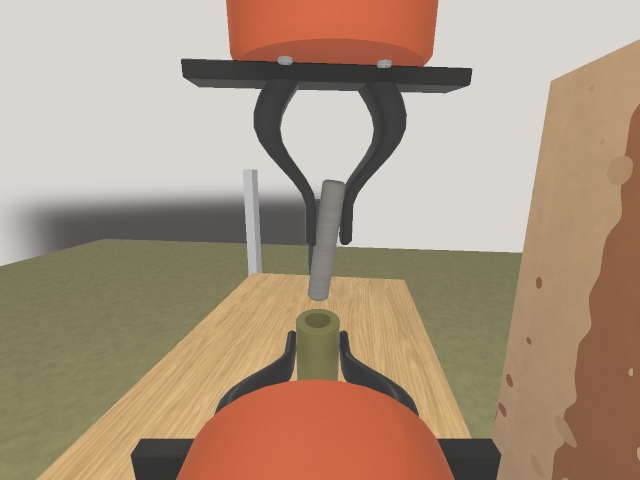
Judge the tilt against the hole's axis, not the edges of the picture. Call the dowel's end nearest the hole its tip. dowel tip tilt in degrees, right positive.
-7
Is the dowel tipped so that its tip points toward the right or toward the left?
Its tip points toward the left.
